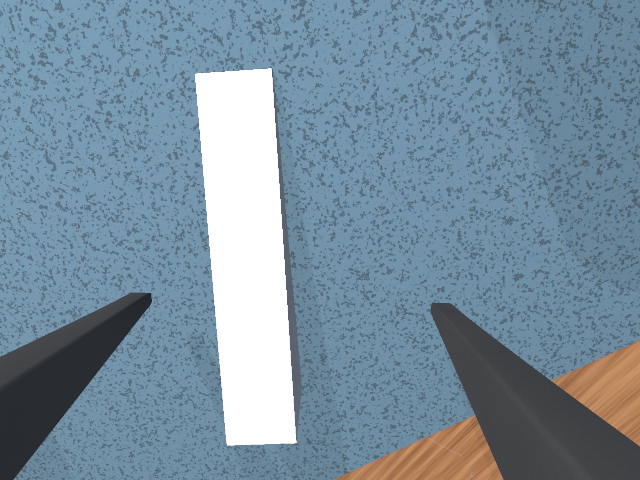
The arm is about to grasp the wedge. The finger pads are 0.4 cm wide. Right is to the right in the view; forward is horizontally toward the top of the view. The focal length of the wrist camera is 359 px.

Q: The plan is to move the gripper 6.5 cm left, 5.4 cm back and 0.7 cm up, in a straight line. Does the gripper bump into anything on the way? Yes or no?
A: Yes

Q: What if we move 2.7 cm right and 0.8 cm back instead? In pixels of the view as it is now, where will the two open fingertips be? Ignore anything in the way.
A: (234, 318) and (510, 328)
